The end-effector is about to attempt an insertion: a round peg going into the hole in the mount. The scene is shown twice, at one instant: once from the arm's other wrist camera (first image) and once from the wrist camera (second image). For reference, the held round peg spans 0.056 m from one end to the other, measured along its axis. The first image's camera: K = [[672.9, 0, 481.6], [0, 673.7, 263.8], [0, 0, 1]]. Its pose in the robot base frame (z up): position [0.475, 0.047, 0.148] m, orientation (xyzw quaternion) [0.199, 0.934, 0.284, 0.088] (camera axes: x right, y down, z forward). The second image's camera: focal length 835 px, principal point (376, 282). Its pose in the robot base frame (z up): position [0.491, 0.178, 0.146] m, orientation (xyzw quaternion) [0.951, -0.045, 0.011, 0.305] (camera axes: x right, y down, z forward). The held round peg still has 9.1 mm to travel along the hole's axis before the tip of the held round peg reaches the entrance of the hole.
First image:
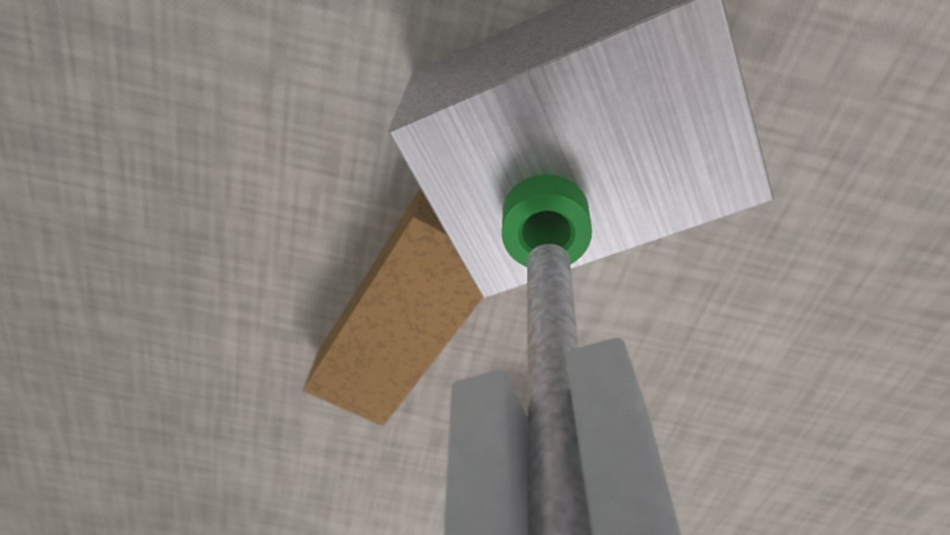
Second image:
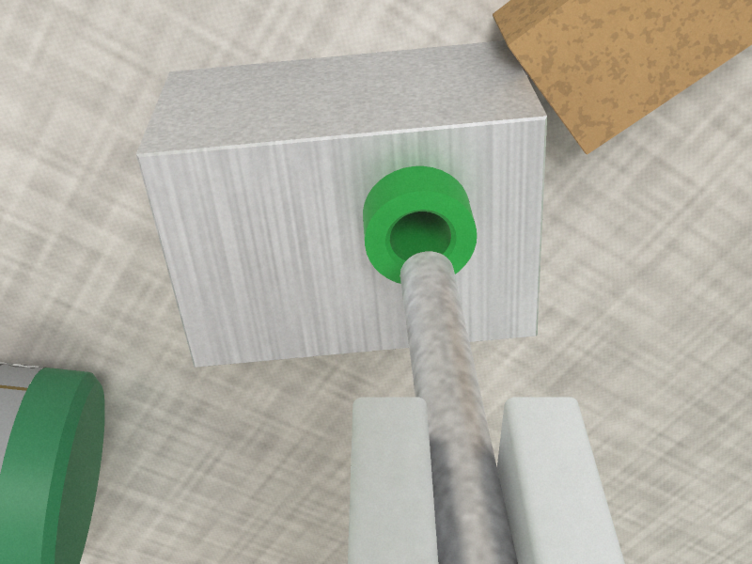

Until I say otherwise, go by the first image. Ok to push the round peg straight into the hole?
Yes. It's lined up and straight, so push it straight in.
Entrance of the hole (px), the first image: (546, 233)
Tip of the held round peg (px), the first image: (548, 262)
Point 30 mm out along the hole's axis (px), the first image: (552, 339)
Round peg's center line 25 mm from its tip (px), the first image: (553, 359)
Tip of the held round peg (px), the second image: (426, 273)
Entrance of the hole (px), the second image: (420, 240)
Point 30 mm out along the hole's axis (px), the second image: (443, 374)
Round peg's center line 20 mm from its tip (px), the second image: (443, 368)
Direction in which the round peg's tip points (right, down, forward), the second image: [-0.05, -0.58, 0.81]
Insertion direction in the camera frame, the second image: [-0.05, -0.58, 0.81]
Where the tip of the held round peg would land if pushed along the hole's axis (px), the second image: (421, 239)
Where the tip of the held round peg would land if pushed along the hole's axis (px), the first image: (546, 234)
